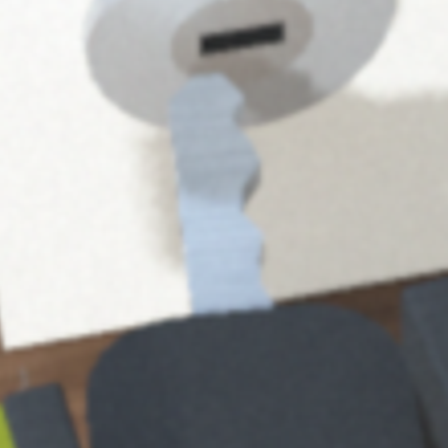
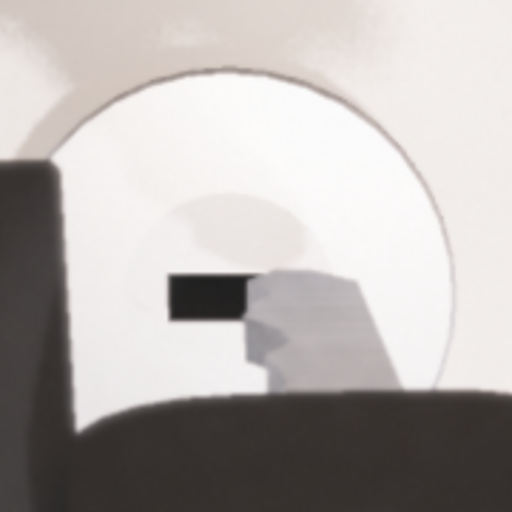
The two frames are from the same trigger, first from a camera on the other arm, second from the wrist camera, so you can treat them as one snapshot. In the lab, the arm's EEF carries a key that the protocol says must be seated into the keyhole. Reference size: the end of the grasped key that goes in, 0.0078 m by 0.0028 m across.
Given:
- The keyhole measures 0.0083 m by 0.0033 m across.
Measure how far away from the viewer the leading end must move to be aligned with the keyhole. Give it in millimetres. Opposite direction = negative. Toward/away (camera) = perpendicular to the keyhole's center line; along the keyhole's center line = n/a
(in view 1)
0
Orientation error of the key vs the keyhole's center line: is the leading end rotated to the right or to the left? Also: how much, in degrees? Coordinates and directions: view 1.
5° right
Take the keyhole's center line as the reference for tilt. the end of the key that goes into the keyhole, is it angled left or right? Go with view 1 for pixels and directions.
right
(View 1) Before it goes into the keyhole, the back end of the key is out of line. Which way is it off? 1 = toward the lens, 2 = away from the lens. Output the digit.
1
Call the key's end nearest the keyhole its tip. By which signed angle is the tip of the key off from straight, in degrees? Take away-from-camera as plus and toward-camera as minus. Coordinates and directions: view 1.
+8°
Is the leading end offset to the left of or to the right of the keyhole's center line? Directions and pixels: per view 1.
Left
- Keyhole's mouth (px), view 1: (242, 38)
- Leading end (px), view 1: (208, 85)
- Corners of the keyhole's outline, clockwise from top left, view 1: (198, 34), (285, 20), (285, 41), (199, 56)
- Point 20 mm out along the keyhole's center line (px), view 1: (287, 211)
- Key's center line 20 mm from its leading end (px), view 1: (228, 246)
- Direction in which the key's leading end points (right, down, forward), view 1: [-0.11, -0.69, 0.72]
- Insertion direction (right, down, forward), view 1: [-0.21, -0.76, 0.61]
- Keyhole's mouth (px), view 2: (230, 297)
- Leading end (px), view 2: (292, 290)
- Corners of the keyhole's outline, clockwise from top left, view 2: (166, 272), (294, 272), (294, 322), (167, 322)
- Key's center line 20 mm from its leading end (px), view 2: (319, 378)
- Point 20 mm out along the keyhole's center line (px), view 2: (212, 339)
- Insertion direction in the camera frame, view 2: [-0.10, -0.17, 0.98]
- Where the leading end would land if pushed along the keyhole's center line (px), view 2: (293, 283)
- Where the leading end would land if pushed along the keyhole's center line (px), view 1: (199, 51)
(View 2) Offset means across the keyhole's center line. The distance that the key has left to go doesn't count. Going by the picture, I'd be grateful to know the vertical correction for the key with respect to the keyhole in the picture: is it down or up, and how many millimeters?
Down, 1 mm
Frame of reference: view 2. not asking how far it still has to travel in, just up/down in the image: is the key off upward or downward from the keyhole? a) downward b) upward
b
